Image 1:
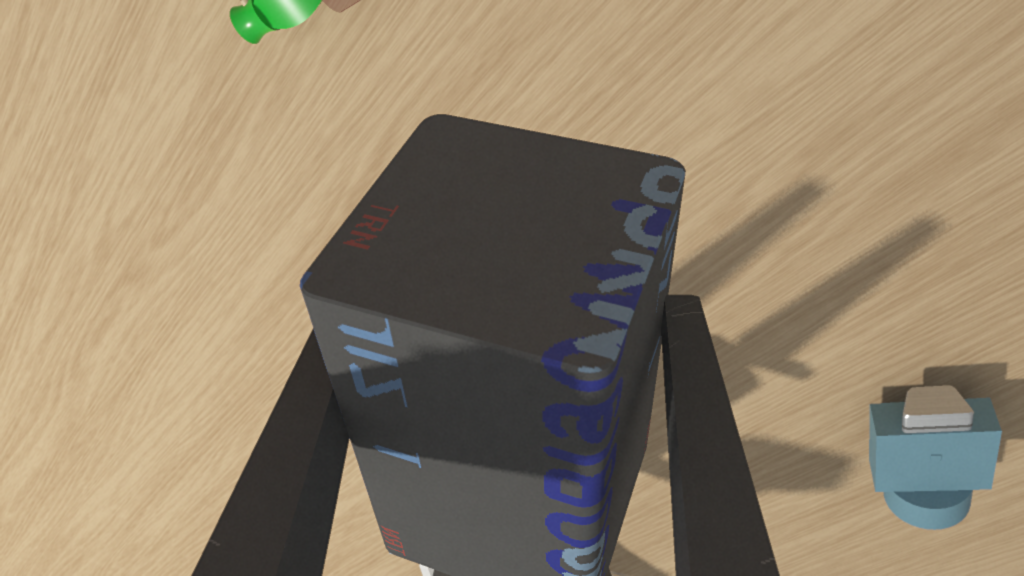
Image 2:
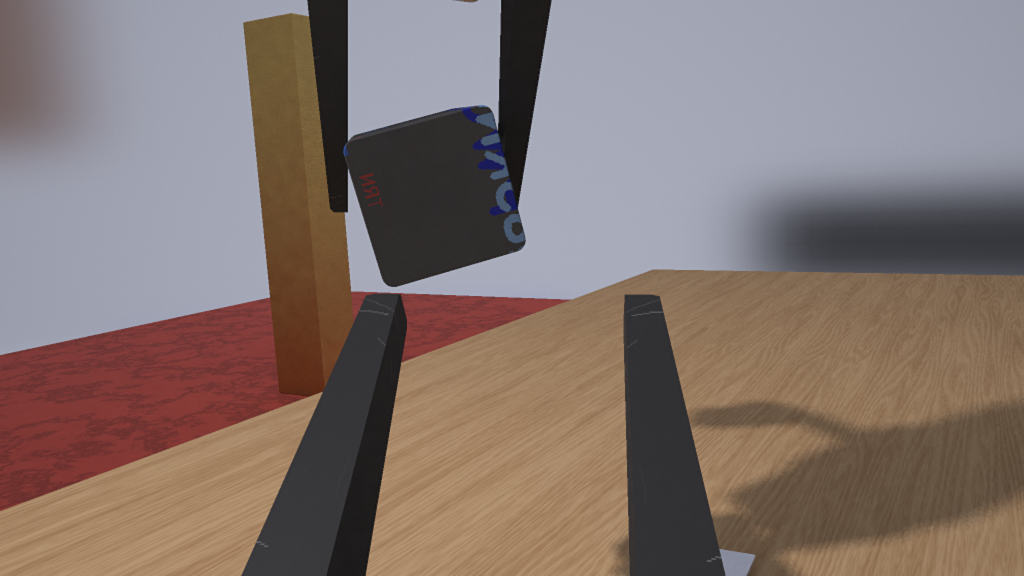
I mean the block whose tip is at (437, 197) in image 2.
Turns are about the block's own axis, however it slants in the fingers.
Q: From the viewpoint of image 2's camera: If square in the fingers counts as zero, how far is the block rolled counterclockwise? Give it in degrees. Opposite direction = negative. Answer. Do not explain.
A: 17
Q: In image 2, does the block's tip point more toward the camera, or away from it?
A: Toward
